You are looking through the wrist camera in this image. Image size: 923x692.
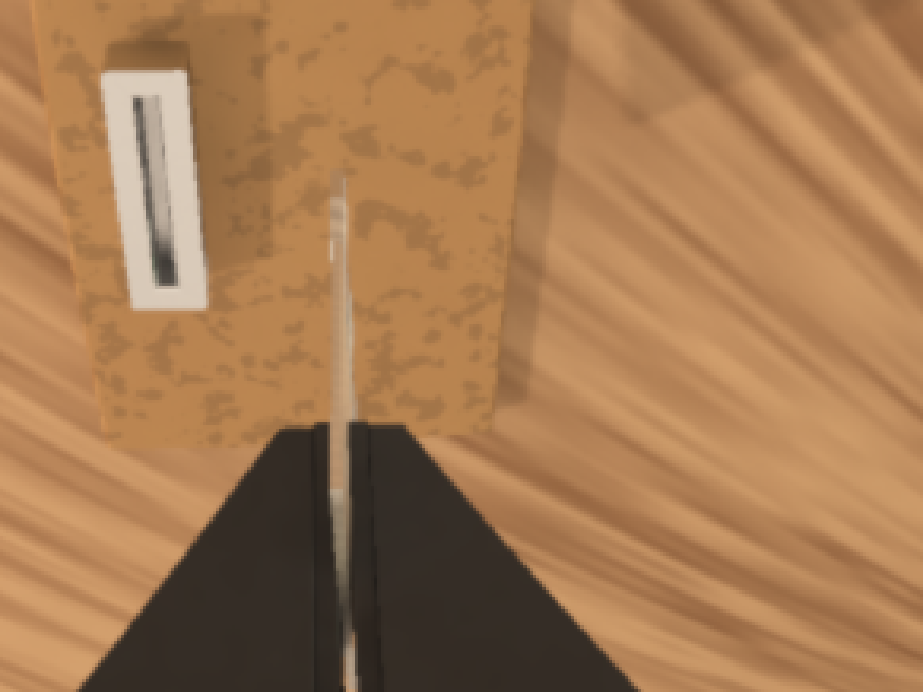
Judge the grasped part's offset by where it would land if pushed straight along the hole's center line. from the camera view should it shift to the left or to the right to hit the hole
to the left

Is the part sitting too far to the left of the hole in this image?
No

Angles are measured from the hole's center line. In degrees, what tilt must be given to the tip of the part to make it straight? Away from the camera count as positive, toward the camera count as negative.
-4.4°

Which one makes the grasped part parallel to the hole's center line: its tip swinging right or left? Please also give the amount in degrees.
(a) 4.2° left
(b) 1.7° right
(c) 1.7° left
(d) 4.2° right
a

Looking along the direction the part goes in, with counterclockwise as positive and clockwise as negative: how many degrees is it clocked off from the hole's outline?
2.3°

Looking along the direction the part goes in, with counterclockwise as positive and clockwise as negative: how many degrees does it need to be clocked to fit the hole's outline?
-2.3°
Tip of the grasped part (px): (343, 277)
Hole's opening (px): (156, 199)
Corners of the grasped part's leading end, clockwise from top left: (330, 170), (344, 169), (355, 371), (343, 371)
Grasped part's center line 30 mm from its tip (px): (344, 544)
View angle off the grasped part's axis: 37.8°
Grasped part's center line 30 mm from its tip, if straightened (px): (375, 563)
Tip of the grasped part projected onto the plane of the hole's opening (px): (335, 194)
